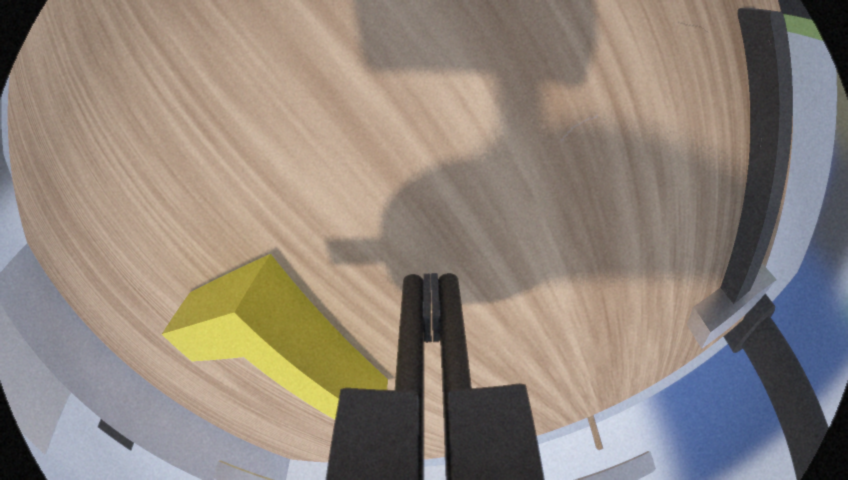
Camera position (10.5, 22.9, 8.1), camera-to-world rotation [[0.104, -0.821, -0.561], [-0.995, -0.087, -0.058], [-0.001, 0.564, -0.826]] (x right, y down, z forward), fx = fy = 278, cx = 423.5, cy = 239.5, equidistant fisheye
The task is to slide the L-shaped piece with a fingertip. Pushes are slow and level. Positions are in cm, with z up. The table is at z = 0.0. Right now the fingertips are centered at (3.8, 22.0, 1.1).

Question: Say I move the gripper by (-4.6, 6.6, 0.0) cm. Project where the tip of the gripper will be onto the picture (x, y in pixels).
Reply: (284, 338)

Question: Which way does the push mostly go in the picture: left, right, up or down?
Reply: left

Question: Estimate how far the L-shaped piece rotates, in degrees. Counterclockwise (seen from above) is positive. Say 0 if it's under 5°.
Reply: 0

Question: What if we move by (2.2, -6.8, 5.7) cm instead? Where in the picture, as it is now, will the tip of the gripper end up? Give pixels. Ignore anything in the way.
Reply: (697, 379)
